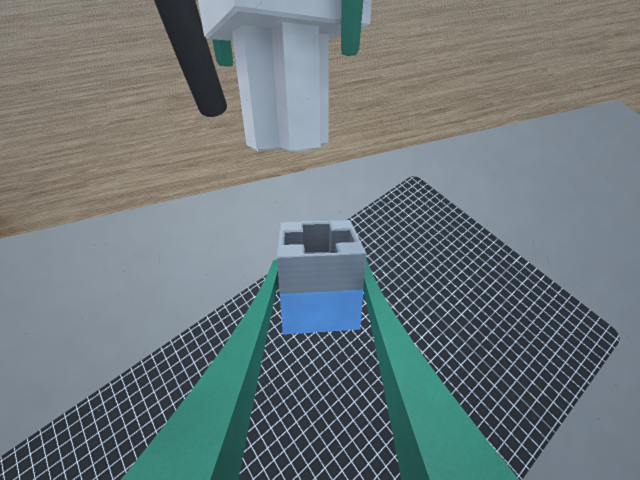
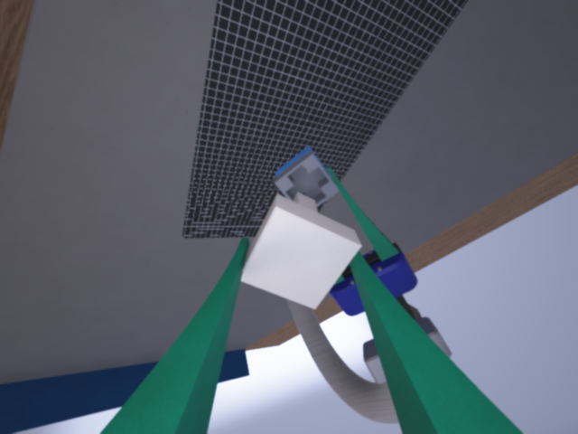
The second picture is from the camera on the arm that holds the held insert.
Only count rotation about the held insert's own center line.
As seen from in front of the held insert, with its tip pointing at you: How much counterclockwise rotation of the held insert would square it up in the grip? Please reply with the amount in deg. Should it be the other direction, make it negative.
-29

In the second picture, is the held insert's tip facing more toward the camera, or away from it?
Away

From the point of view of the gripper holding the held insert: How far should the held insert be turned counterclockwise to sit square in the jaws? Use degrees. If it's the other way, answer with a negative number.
29
